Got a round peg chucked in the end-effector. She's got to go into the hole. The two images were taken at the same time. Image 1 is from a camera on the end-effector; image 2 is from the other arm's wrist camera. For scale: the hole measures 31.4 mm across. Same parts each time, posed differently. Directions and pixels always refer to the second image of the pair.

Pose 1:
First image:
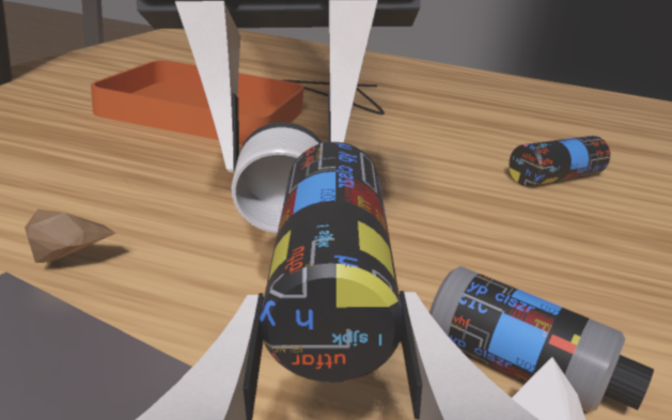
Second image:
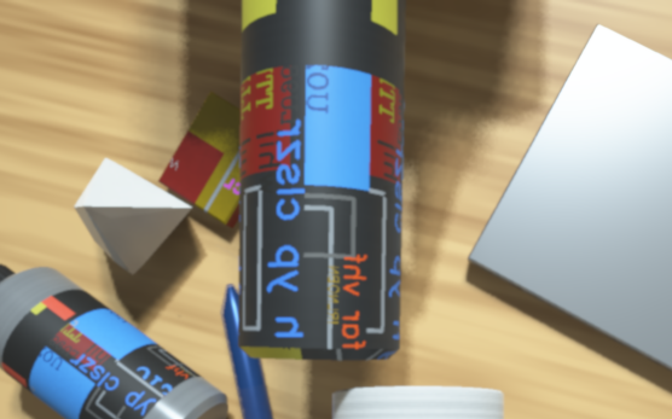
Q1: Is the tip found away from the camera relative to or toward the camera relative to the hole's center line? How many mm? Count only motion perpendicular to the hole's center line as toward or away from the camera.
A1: toward, 6.6 mm
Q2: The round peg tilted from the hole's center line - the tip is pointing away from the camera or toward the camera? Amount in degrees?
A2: away, 9°
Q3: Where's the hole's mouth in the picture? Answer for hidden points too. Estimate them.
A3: (418, 392)

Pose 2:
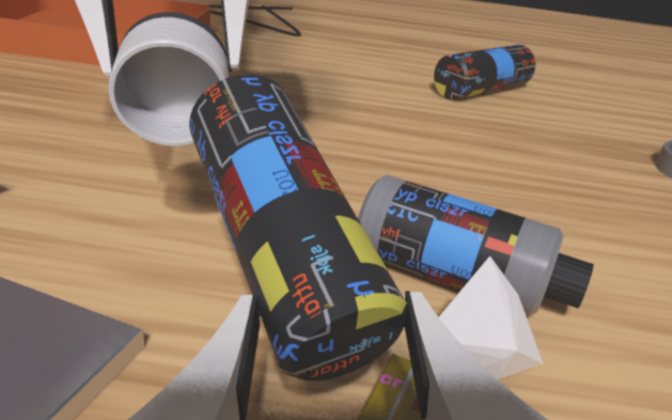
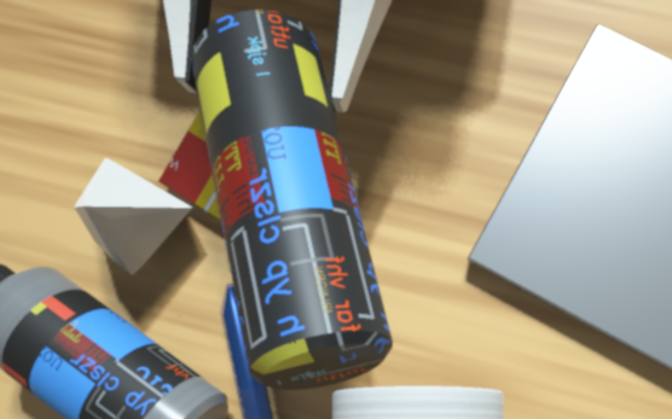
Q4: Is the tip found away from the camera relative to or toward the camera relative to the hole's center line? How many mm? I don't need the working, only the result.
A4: away, 5.8 mm
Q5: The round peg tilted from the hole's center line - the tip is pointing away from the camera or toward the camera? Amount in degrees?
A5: toward, 11°
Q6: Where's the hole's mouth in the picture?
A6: (418, 392)
